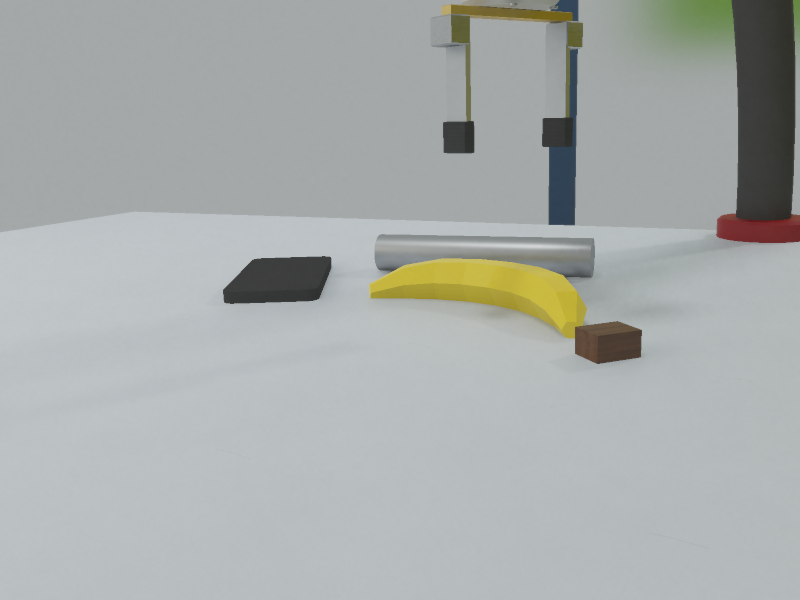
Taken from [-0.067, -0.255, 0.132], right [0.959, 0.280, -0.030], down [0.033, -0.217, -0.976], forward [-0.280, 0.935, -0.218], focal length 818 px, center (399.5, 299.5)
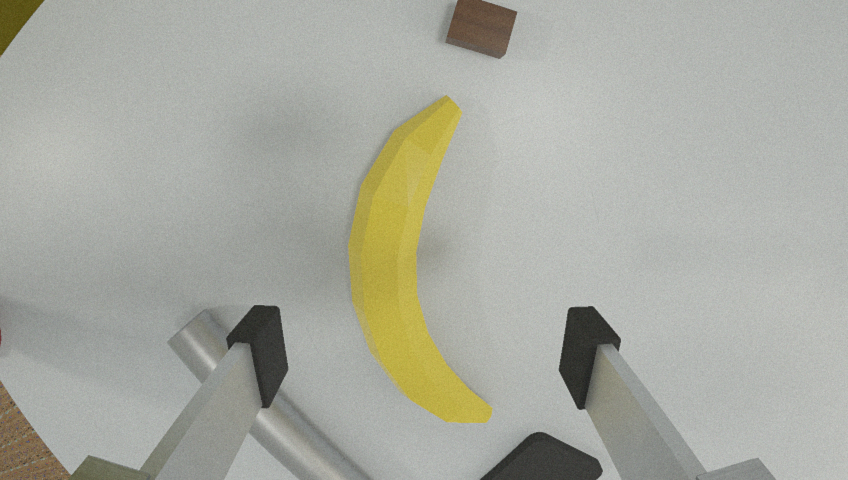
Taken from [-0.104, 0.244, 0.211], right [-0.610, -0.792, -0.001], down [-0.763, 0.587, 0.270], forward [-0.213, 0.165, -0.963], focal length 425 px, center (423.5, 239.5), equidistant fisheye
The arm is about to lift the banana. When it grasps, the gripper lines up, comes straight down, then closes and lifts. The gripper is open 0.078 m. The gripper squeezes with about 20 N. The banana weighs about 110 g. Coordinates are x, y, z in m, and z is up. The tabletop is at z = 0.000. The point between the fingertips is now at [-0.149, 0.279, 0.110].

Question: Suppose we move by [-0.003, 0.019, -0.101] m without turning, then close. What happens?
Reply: It's held firmly, and lifts cleanly.
